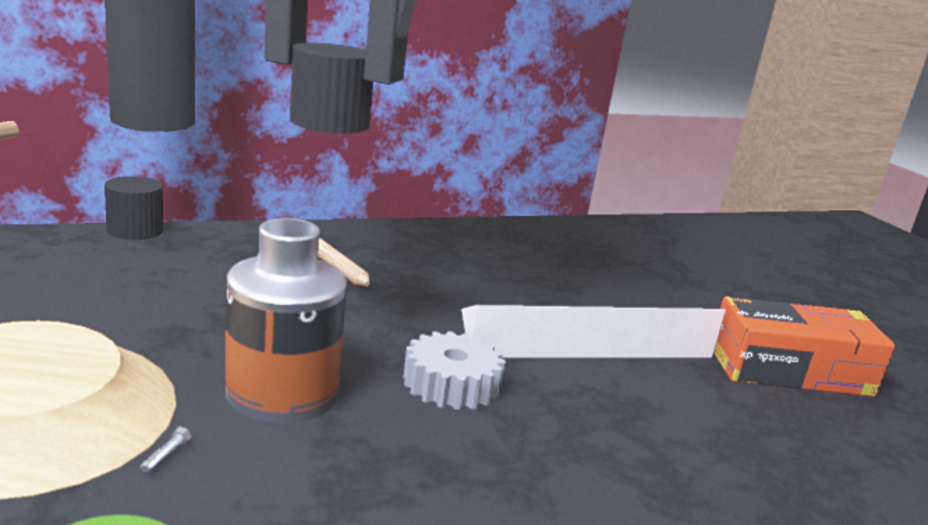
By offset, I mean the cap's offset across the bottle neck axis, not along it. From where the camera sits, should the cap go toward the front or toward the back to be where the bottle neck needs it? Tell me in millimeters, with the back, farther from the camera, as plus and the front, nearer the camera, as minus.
-19.4 mm

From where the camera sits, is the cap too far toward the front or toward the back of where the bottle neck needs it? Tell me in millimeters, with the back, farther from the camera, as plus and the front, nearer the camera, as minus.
+19.4 mm

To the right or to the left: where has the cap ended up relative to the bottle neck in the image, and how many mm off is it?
To the right, 10.6 mm

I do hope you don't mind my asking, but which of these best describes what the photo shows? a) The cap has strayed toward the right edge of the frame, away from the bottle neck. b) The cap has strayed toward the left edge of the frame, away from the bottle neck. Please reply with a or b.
a

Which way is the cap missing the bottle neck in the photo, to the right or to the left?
It's missing it to the right.
